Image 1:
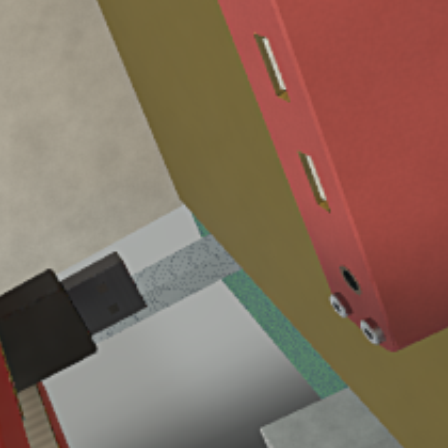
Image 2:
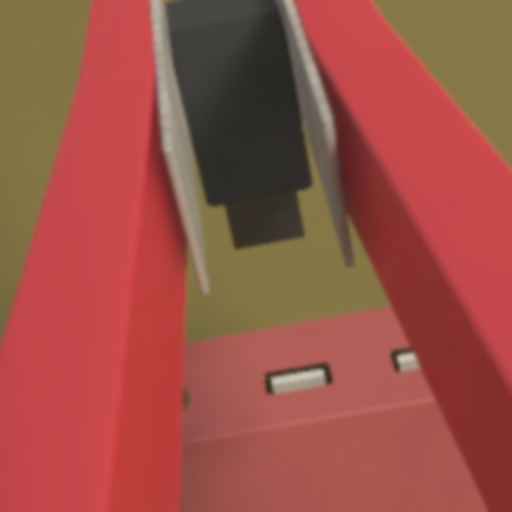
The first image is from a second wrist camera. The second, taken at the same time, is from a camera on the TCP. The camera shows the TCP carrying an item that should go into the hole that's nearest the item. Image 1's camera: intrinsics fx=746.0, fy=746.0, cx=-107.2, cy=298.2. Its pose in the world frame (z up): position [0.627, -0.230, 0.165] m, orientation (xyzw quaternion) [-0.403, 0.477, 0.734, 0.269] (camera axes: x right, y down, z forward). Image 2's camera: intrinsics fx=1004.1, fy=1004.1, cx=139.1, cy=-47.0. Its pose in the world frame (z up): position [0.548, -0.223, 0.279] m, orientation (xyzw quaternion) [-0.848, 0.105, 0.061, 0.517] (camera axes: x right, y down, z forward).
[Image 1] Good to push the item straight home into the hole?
Yes. It's lined up and straight, so guide it straight in.

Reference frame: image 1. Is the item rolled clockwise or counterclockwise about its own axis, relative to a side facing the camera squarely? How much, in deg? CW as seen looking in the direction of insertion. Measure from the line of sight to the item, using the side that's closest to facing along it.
Clockwise, 32 degrees
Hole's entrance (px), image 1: (314, 181)
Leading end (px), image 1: (131, 278)
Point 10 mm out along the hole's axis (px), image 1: (261, 209)
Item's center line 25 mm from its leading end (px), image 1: (16, 340)
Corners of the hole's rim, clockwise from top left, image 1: (296, 149), (311, 157), (331, 213), (317, 204)
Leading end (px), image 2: (268, 235)
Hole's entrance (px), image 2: (297, 378)
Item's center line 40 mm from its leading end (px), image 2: (227, 38)
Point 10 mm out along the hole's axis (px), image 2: (290, 340)
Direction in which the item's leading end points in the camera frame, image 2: [0.21, 0.86, 0.46]
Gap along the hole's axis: 0.0359 m
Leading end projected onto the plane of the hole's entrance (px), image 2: (297, 378)
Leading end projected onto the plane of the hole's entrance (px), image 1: (314, 181)
